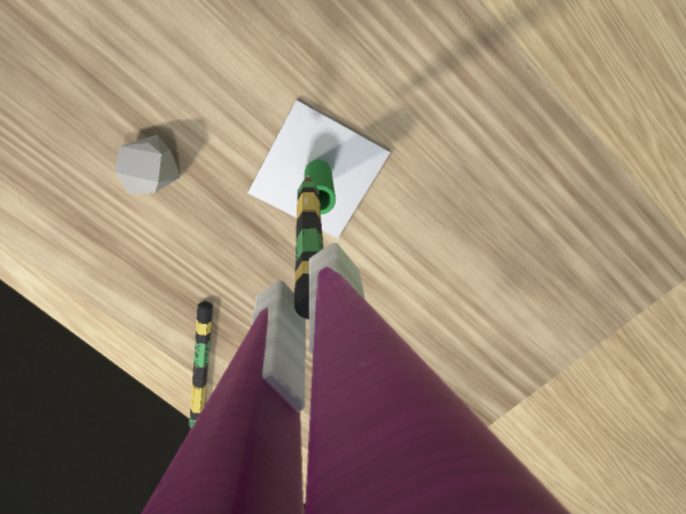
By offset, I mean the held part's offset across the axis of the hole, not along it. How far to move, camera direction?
12 mm away from the camera.
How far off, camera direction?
12 mm too close to the camera.
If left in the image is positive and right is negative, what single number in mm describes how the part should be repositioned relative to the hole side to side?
-5 mm
